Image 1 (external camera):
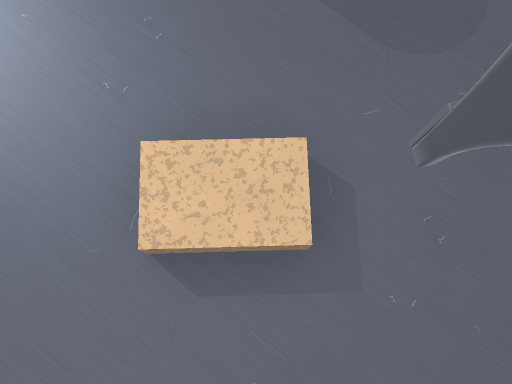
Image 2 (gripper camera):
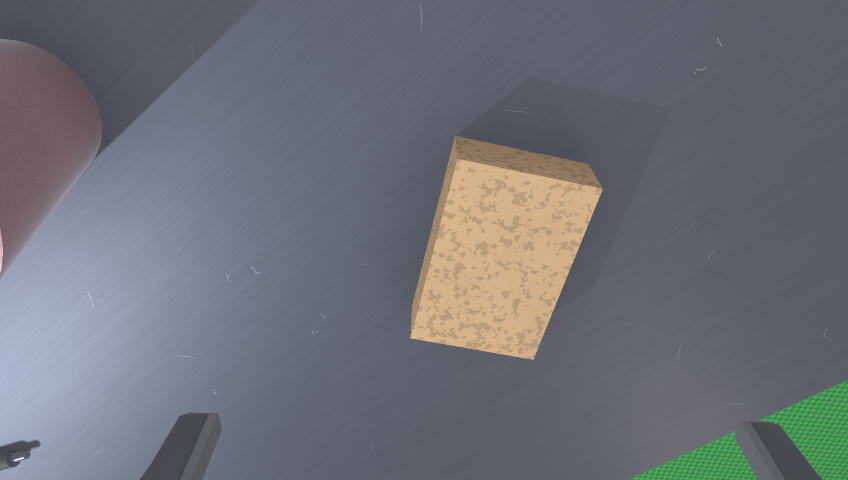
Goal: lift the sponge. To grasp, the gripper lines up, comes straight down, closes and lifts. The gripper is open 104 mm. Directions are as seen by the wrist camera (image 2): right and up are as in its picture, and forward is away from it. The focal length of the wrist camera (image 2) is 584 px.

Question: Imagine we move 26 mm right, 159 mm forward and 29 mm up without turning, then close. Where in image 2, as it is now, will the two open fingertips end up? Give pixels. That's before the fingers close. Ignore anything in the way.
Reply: (392, 255) and (612, 259)

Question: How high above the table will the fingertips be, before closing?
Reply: 17 mm

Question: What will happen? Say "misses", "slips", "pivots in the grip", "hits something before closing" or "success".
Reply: success

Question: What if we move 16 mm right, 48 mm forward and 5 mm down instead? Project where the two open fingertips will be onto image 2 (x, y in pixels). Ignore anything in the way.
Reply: (335, 387) and (702, 392)
